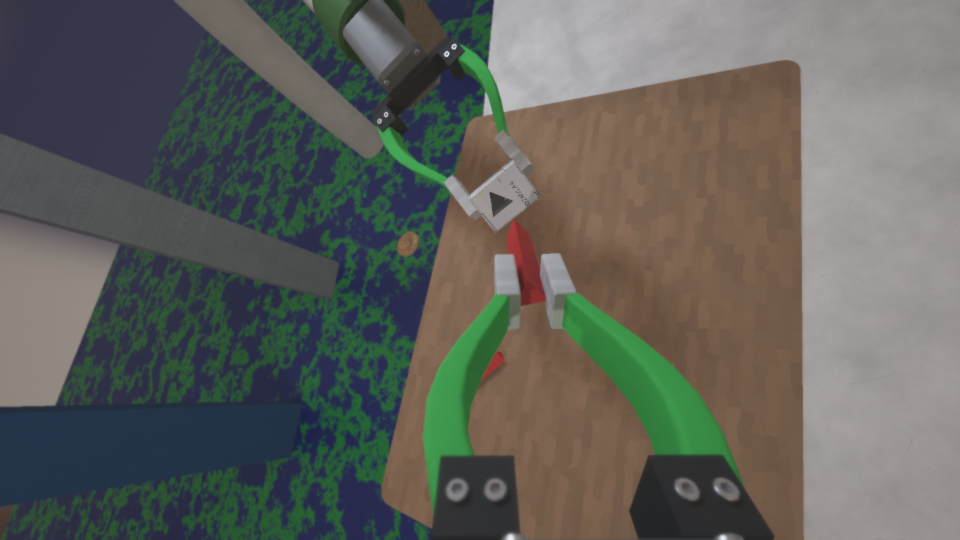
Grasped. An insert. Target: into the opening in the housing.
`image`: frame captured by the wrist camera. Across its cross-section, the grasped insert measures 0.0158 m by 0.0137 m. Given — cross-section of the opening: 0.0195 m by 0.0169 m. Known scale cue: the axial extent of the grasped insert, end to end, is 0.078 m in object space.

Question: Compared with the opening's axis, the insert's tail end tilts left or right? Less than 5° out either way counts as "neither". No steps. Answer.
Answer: neither
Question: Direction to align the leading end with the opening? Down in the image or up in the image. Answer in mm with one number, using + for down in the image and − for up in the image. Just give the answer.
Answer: -14
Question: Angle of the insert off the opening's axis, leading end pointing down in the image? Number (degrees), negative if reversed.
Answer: -12
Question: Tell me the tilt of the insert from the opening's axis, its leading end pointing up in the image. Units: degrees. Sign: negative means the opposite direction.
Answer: 12
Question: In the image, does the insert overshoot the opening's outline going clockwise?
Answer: Yes.
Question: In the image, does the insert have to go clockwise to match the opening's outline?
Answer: No.
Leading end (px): x=516, y=230
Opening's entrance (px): x=498, y=203
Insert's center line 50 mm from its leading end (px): x=524, y=267
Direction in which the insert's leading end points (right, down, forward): [0.01, -0.49, 0.87]
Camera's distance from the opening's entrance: 26.6 cm
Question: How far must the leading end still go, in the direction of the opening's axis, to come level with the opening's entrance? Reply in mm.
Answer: Hard to tell when looking along the axis: probably 26 to 53 mm. A look from the side would settle it.
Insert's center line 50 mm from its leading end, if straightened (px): x=523, y=249
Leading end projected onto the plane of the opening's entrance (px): x=513, y=221
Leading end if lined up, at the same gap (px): x=500, y=210
